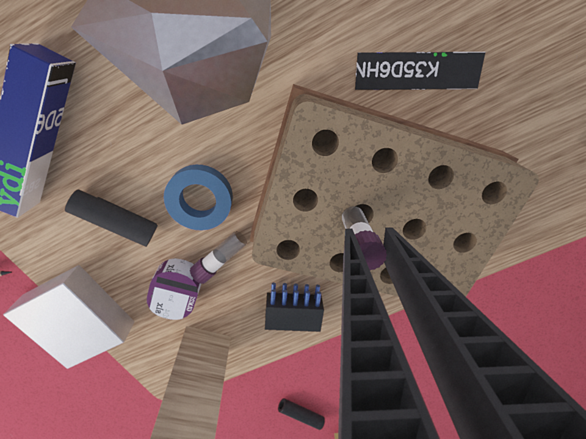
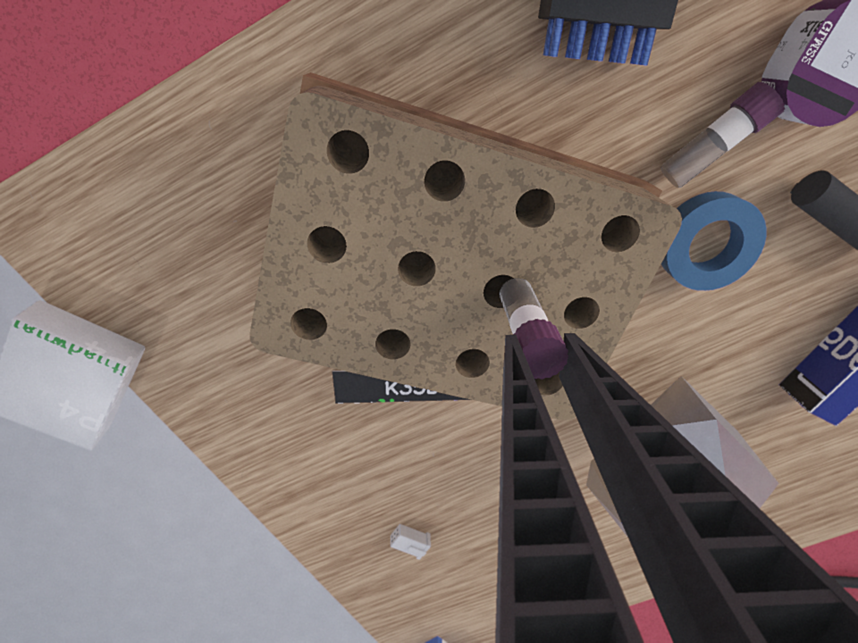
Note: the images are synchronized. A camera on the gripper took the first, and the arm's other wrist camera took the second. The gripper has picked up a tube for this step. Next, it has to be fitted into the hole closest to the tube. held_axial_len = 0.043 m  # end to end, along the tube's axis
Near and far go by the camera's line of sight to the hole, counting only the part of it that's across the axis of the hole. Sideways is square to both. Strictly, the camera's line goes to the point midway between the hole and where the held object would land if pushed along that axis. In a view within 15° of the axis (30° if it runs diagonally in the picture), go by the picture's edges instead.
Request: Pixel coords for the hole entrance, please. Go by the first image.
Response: (361, 215)

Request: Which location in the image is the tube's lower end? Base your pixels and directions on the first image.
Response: (352, 215)

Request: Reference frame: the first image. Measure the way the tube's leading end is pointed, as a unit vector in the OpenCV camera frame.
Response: [-0.03, -0.42, 0.91]

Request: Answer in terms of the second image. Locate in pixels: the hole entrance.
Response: (501, 291)

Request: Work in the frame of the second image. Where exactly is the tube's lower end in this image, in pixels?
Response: (515, 291)

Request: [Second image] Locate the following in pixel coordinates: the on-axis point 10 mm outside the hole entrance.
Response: (506, 304)

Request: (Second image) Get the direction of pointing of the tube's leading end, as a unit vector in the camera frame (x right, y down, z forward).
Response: [-0.05, -0.50, 0.86]

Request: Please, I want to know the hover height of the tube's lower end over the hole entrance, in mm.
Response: 0.3 mm

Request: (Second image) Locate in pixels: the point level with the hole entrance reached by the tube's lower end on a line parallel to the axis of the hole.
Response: (515, 291)

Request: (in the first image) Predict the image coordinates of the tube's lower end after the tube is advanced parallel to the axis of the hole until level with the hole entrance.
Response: (352, 215)

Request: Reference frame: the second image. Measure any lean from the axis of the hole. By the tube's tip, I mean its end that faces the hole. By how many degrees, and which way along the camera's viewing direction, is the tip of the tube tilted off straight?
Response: 2° toward the camera

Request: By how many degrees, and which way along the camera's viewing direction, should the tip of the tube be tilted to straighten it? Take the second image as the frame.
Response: 2° away from the camera

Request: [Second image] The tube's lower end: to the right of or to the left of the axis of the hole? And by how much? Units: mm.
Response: Right, 4.6 mm
